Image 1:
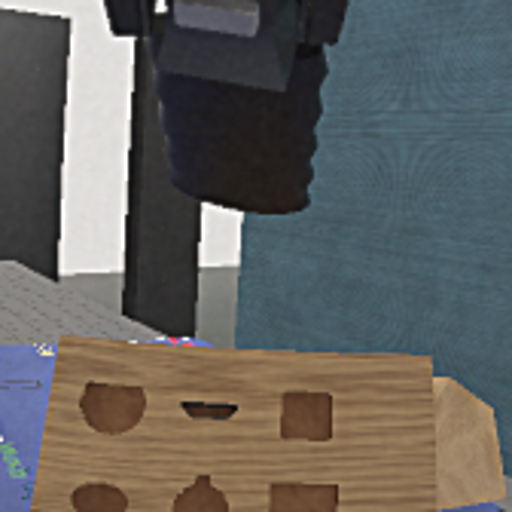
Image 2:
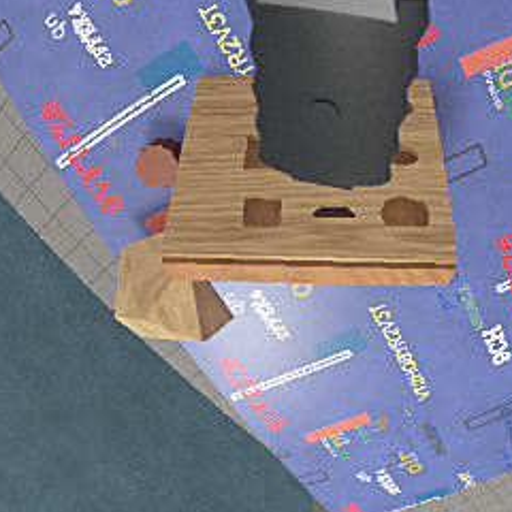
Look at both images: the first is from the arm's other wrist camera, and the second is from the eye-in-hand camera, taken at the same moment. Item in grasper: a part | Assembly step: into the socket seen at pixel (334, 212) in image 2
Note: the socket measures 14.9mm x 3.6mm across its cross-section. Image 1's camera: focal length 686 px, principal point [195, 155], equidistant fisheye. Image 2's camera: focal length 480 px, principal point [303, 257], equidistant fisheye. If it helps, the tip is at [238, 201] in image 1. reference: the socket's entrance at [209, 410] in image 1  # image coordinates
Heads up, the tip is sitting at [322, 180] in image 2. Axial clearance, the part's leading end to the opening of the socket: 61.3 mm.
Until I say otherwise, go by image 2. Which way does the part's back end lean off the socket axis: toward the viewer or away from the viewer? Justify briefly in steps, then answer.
If it were straight, the part would be seen about 36° from end-on
It's seen about 38° from end-on
Its back end leans 38 - 36 = 2° away from the viewer, so its tip points toward the viewer
Answer: away
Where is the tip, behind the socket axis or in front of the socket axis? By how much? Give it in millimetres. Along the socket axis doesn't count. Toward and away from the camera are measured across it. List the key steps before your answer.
Image 2: tip at [322, 180], socket at [334, 212]
Image 1: tip at [238, 201], socket at [209, 410]
Let g be the gap along the axis, d the offset away from image 2's camera, and s the offset to the right in image 2
s ≈ -3.8 mm
In image 2 it looks 7.3 mm out along the axis: 0.53 g + 0.85 d + 0.02 s = 7.3
In image 1 it looks 43.7 mm out along the axis: 0.26 g - 0.95 d + 0.18 s = 43.7
Solving: g = 61.7 mm, d = -29.8 mm
Answer: 29.8 mm in front
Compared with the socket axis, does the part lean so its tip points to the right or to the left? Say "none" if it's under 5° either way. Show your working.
Tip at [322, 180]
30 mm back along its center line: [330, 81]
If it were straight, that would be at [325, 84]
The difference has a component of 4.4 px to the right
At about 5.46 px/mm, that's 4.4 / 5.46 = 0.8 mm
Its back end leans asin(0.8 / 30) = 2° that way, so its tip points to the left
Answer: none
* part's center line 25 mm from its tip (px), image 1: [237, 133]
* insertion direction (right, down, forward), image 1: [0.03, 0.59, 0.81]
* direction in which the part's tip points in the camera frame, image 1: [0.07, 0.56, 0.83]
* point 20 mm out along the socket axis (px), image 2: [336, 180]
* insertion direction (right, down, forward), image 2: [0.01, 0.45, 0.89]
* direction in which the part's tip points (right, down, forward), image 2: [-0.02, 0.48, 0.88]
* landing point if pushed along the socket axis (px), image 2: [319, 285]
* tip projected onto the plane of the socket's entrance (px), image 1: [234, 314]
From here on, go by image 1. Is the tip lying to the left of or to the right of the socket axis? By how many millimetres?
7.2 mm right
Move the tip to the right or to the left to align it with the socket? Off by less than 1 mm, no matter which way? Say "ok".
left
